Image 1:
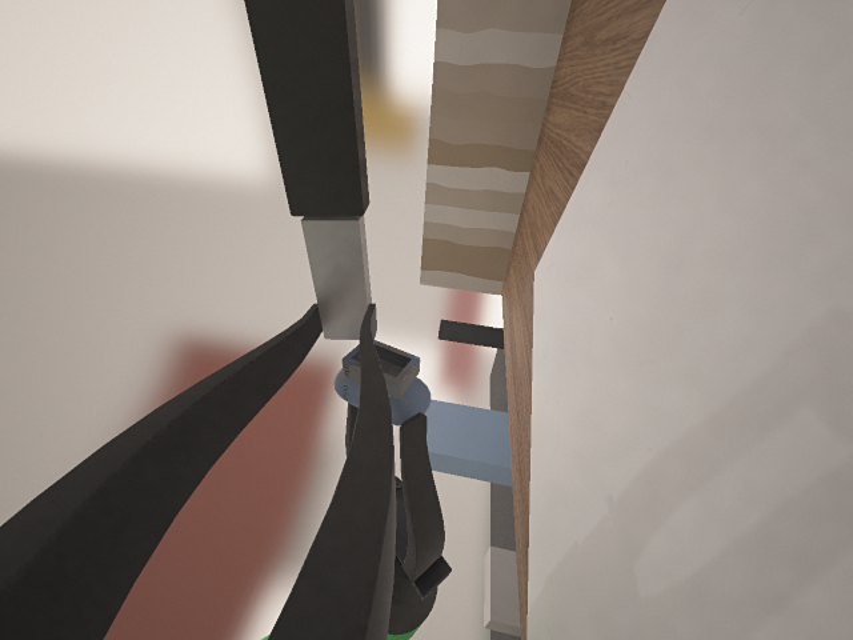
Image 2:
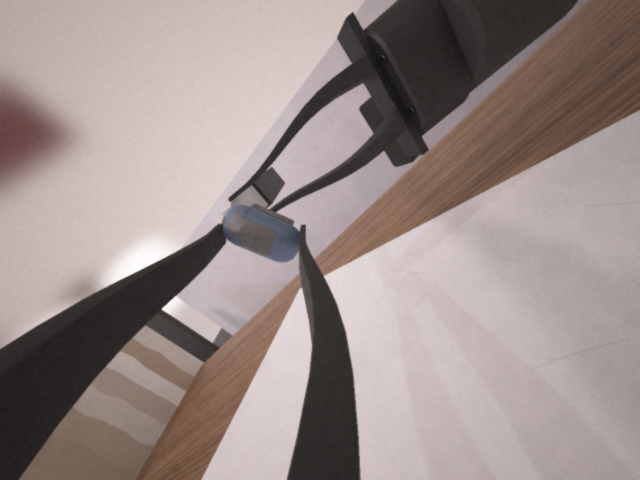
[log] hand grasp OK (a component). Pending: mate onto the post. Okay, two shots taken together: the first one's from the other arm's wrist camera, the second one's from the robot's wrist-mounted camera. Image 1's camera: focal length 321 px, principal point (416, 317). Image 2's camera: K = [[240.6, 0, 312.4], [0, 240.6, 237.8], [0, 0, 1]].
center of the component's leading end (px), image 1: (381, 358)
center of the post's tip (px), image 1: (350, 334)
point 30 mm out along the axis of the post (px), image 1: (356, 379)
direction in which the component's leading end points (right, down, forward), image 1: [0.05, -0.83, -0.55]
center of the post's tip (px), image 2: (235, 219)
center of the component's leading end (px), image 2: (269, 224)
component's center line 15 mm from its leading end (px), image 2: (264, 232)
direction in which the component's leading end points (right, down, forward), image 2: [0.04, -0.36, 0.93]
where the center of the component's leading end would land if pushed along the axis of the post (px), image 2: (269, 224)
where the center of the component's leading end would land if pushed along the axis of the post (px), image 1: (381, 356)
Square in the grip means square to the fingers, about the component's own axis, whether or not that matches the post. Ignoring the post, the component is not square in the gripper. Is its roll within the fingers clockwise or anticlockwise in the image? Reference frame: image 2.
Clockwise
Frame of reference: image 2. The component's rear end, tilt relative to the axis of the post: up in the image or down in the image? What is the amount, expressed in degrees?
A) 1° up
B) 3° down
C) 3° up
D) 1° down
C
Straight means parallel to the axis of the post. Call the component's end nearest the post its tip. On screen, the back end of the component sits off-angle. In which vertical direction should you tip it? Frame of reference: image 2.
Down
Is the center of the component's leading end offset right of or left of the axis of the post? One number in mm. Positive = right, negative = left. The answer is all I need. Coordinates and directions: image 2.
23.0
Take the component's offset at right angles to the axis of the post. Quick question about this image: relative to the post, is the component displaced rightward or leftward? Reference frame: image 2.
It's displaced rightward.
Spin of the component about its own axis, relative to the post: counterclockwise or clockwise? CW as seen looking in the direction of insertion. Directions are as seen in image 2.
counterclockwise
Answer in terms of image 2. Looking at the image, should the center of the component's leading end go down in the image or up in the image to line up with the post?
up
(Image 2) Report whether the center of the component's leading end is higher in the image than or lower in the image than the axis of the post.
lower
